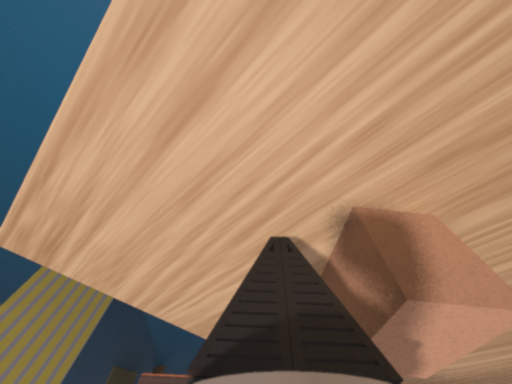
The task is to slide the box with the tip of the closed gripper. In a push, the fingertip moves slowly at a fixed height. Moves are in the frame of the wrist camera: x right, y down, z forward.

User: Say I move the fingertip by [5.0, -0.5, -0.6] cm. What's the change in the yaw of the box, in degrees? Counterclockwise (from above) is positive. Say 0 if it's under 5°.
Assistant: -39

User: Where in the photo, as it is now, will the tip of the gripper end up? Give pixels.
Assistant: [378, 232]

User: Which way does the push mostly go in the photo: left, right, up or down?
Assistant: right

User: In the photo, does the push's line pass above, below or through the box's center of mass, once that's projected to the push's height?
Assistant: Above it
